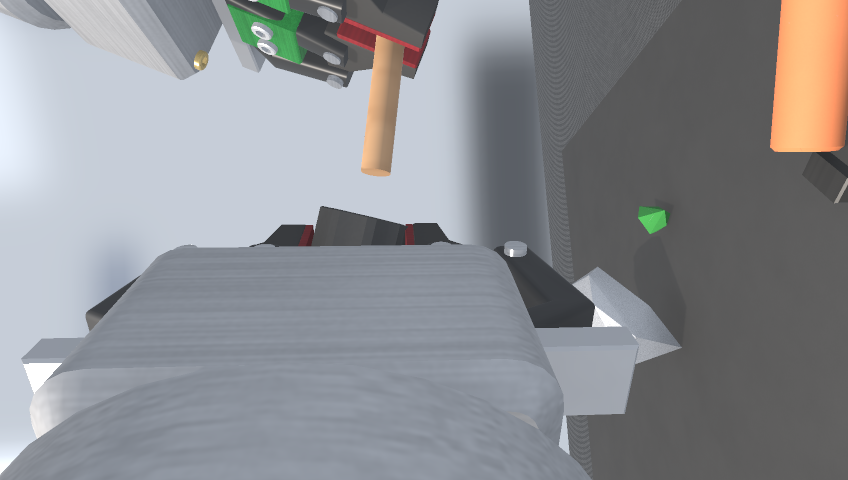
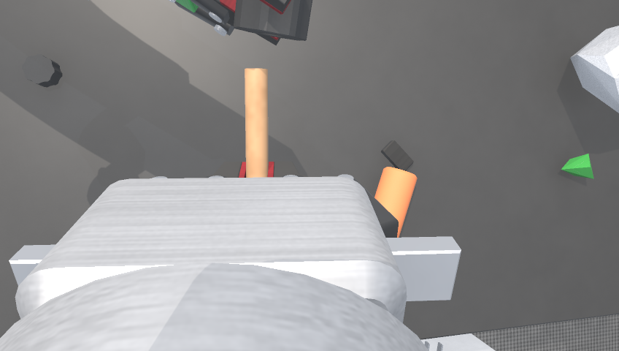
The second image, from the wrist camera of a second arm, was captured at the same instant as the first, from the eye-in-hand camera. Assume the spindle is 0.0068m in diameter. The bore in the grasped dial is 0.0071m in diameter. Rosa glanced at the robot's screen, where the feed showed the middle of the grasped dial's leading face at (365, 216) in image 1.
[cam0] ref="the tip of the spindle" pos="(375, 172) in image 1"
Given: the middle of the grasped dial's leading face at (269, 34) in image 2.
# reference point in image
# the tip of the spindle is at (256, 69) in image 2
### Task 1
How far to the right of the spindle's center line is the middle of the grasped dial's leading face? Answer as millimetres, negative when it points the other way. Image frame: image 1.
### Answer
-1.1

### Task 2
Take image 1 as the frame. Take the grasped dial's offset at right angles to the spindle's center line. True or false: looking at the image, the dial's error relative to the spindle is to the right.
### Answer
False

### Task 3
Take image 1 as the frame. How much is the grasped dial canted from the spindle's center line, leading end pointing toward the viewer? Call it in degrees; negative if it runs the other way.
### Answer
8.2

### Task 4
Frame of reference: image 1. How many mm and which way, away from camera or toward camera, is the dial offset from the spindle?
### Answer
4.0 mm away from the camera.

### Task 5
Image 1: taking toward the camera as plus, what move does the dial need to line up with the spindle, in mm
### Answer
+4.0 mm
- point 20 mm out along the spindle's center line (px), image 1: (365, 260)
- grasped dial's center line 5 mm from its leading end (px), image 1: (360, 237)
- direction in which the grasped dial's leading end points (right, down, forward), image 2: [-0.16, 0.95, 0.28]
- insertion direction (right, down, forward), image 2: [-0.01, 0.98, 0.18]
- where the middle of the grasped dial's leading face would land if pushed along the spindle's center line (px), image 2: (270, 69)
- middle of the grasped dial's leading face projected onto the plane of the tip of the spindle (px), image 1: (370, 176)
